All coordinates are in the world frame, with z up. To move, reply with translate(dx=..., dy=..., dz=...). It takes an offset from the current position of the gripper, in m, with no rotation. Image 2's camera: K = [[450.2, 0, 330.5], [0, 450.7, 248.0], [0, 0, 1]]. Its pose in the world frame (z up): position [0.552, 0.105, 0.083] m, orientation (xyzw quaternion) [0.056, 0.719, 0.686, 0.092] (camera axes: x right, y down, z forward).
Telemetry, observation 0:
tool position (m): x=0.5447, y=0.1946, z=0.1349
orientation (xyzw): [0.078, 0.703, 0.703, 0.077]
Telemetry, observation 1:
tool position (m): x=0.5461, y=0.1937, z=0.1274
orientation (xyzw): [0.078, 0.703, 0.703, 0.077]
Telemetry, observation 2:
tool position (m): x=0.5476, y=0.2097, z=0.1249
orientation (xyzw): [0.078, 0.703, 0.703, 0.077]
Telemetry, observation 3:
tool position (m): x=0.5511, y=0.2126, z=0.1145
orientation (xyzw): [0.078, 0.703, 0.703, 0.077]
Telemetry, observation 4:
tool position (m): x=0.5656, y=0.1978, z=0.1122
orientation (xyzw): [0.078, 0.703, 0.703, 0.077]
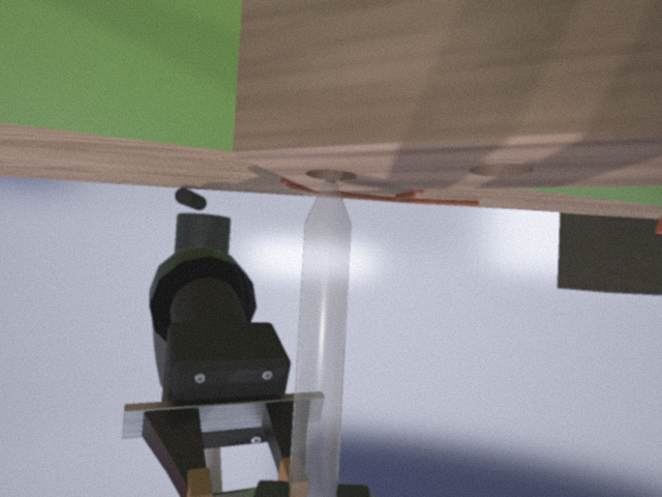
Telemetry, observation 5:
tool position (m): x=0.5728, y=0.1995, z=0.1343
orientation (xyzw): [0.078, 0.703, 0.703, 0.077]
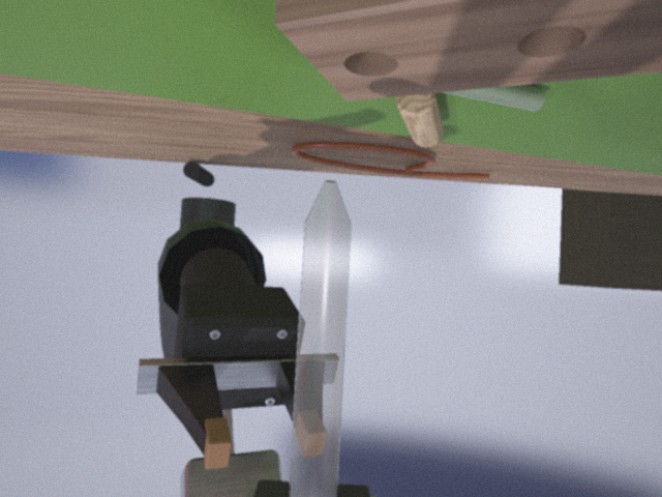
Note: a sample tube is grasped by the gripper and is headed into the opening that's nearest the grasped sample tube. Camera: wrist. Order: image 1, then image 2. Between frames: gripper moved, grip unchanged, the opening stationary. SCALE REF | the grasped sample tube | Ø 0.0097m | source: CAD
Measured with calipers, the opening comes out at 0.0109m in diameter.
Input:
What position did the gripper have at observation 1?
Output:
x=0.5461, y=0.1937, z=0.1274
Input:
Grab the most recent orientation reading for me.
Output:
[0.078, 0.703, 0.703, 0.077]
